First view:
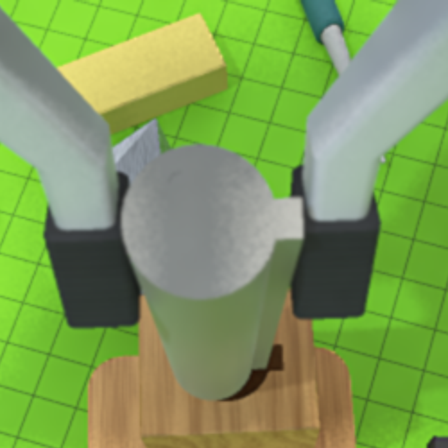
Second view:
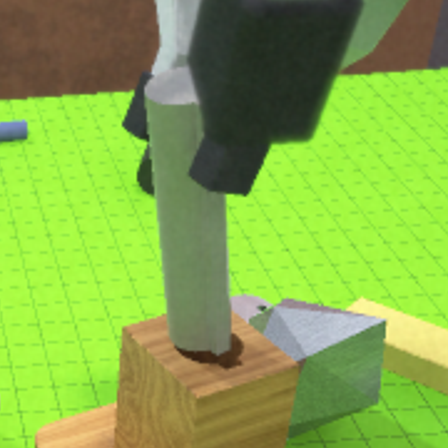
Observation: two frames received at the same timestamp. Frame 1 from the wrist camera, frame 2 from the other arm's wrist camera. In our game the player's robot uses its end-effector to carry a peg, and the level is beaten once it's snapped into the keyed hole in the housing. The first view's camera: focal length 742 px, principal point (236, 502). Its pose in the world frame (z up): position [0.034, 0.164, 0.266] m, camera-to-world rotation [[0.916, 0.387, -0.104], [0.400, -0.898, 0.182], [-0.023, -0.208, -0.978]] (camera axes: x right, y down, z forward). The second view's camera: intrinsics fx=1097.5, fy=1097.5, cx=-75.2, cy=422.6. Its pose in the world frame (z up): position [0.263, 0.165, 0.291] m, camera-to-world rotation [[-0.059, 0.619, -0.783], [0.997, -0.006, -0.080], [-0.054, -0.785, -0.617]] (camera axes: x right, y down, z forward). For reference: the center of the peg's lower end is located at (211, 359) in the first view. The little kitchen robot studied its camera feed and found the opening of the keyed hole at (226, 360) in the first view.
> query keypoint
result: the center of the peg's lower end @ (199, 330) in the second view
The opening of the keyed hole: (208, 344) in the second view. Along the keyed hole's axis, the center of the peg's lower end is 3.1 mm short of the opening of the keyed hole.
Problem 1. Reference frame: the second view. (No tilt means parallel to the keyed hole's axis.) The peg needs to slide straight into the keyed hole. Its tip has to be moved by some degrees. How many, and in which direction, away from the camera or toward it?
8.4 degrees, toward the camera.

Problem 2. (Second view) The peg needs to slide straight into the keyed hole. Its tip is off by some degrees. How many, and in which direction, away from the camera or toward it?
8.4 degrees, away from the camera.

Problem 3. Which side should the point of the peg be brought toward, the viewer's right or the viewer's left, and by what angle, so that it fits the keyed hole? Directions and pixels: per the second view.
The viewer's left, 8.0°

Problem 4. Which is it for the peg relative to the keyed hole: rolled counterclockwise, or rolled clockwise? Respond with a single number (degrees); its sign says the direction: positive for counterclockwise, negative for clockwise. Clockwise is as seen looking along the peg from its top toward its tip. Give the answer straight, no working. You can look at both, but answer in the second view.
0.0

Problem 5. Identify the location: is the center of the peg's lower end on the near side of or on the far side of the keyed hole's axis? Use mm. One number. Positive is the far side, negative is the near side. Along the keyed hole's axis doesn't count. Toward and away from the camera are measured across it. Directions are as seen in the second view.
1.8

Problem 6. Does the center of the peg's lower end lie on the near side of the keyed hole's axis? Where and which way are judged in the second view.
No
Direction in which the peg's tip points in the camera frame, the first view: [-0.02, 0.01, 1.00]
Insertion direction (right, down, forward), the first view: [0.02, 0.21, 0.98]
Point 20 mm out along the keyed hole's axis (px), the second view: (216, 283)
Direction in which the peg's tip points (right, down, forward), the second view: [0.22, 0.70, 0.68]
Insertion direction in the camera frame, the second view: [0.05, 0.79, 0.62]
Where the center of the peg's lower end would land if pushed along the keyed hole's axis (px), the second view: (198, 339)
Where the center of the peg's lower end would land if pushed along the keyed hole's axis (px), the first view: (212, 365)

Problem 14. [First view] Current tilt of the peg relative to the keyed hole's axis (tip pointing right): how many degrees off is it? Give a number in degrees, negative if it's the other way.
-0.9

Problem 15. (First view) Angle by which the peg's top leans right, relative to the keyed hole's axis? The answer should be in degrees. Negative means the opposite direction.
0.9
